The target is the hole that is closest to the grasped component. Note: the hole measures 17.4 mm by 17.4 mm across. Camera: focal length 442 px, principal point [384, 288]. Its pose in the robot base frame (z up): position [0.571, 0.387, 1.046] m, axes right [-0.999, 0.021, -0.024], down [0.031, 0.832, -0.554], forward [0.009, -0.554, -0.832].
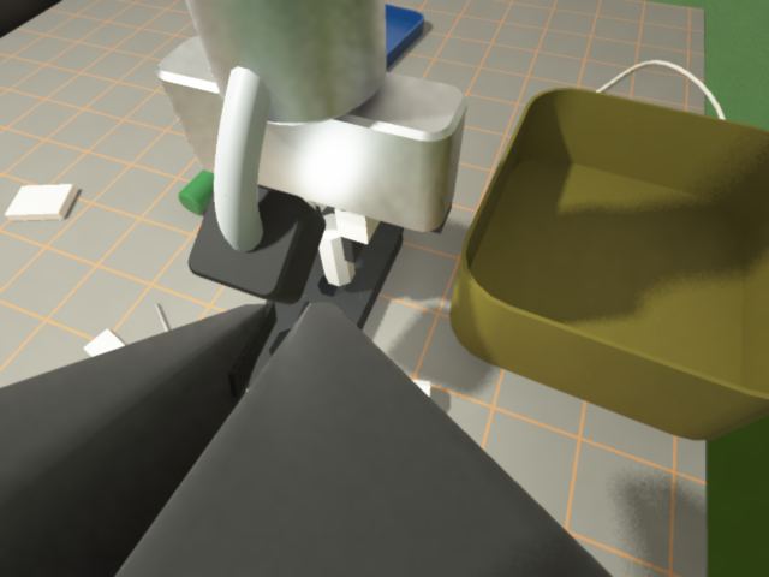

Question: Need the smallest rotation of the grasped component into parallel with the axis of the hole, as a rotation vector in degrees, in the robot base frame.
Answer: [0, 0, 0]

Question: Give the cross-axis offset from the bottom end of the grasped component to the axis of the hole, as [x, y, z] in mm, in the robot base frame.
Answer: [5.9, 0.9, 0.0]

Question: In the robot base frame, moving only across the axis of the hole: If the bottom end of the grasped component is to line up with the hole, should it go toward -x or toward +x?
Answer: +x

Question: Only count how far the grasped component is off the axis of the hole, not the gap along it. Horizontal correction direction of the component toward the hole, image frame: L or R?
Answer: L

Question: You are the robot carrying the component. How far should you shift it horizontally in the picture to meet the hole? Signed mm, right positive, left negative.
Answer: -6.0 mm

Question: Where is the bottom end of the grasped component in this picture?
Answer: [340, 273]

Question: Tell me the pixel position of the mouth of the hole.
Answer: [332, 284]

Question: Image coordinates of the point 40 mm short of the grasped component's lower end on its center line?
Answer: [332, 230]

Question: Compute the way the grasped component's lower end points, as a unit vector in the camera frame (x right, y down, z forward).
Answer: [0.02, 0.55, 0.83]

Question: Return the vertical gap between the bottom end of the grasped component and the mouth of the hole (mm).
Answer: 9.7 mm

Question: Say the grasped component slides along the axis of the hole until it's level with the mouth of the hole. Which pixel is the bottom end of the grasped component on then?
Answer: [341, 282]
